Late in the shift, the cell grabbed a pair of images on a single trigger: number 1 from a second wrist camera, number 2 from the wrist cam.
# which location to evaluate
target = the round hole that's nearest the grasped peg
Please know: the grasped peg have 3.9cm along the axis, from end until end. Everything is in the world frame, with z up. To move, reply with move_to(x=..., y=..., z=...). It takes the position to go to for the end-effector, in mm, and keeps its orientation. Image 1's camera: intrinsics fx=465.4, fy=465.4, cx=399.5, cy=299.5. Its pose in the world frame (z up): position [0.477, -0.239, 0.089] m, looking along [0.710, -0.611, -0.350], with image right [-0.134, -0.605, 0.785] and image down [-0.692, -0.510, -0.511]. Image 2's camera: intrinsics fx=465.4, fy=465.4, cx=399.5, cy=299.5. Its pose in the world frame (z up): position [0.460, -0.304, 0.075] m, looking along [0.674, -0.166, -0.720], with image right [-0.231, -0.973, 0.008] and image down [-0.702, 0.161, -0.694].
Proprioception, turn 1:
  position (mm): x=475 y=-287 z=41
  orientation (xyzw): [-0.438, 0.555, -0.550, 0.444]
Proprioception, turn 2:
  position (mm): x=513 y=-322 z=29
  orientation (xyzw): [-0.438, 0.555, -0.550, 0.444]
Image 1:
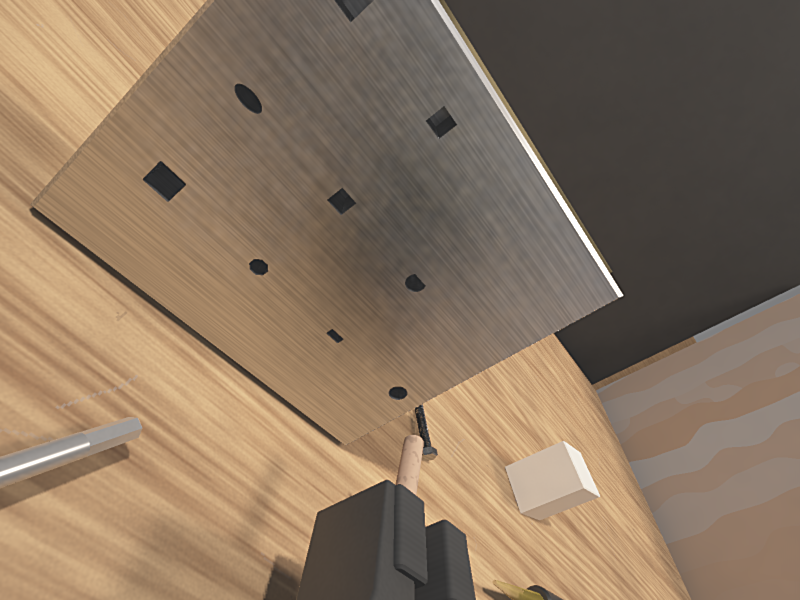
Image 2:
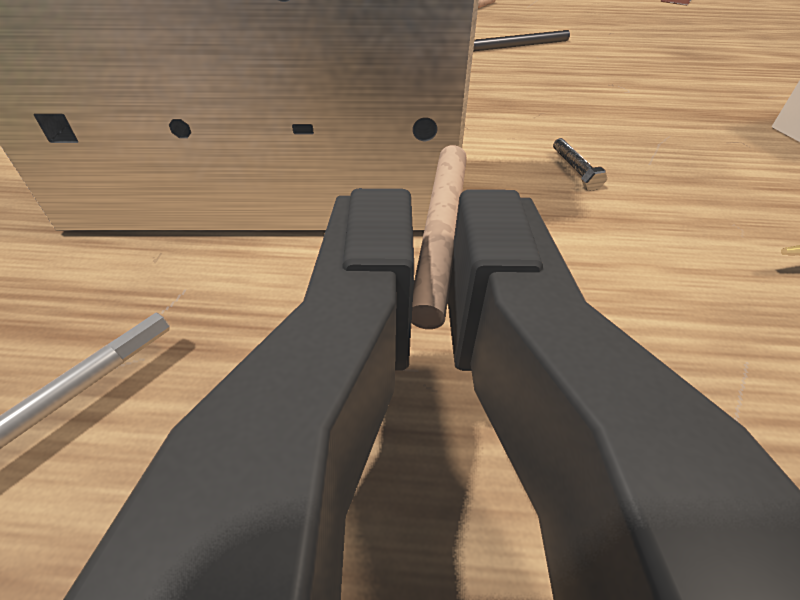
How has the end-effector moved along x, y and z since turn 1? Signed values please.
x=38 y=-35 z=-12
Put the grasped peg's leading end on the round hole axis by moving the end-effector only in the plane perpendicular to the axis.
move_to(x=514, y=-318, z=27)
